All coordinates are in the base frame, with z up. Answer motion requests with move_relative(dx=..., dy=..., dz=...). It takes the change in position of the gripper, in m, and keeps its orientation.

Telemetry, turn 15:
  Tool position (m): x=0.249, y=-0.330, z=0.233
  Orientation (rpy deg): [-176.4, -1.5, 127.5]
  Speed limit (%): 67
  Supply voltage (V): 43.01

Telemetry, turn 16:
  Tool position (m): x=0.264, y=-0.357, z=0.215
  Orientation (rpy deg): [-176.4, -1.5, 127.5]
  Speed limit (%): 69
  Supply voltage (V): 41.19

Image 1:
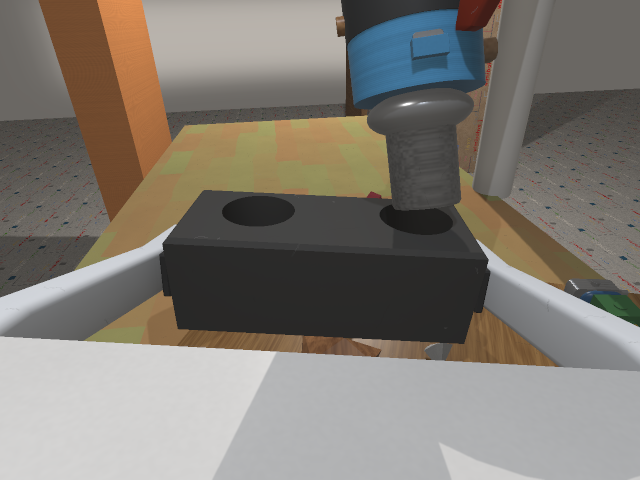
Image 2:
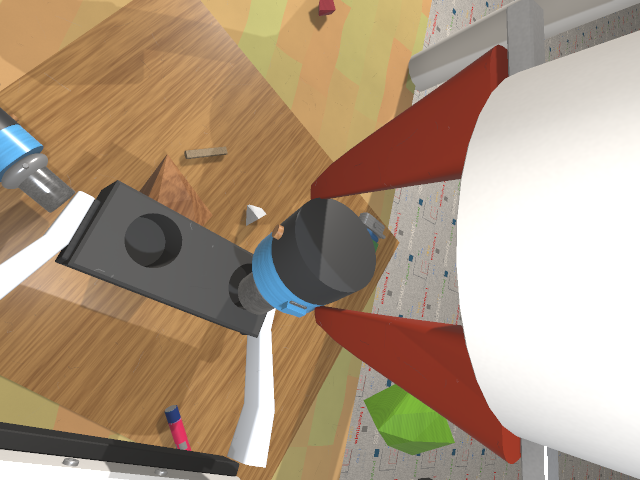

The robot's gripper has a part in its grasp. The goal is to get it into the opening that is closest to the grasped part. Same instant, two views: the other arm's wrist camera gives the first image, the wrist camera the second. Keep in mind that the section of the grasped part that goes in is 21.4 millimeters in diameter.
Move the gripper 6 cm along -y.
move_relative(dx=0.000, dy=-0.060, dz=0.000)
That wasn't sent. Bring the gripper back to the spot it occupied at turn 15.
move_relative(dx=-0.015, dy=0.027, dz=0.018)
